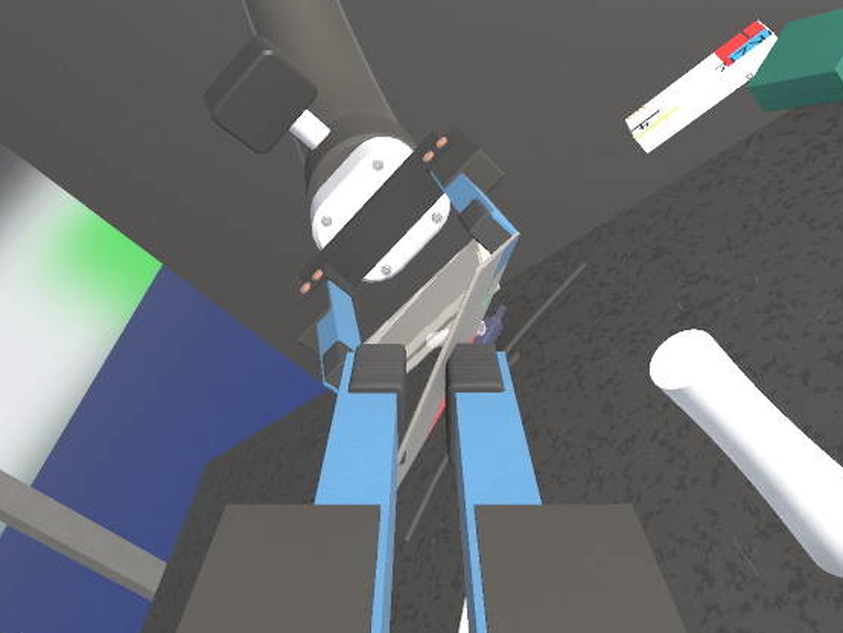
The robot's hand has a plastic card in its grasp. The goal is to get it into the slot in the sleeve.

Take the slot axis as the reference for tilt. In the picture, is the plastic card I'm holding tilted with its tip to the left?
No
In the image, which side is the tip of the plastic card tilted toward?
Right
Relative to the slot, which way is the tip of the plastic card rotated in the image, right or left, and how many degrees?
Right, 10 degrees
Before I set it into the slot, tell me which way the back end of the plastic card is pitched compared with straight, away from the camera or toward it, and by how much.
Toward the camera by 13°
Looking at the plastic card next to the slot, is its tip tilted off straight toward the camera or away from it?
Its tip is tilted off away from the camera.
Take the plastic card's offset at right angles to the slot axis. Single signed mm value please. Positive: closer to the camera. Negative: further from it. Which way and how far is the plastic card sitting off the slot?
12
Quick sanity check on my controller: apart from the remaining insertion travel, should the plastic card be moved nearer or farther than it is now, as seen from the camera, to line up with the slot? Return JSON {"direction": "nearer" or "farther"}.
{"direction": "farther"}
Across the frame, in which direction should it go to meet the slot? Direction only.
left
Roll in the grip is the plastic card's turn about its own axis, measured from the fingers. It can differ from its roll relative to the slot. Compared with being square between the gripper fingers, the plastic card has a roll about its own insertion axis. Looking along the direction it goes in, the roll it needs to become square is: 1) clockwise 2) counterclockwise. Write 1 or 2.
2
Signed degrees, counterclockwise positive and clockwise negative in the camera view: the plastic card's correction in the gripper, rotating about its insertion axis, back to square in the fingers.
23°
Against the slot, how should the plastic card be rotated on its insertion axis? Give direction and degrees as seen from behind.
Clockwise 23°
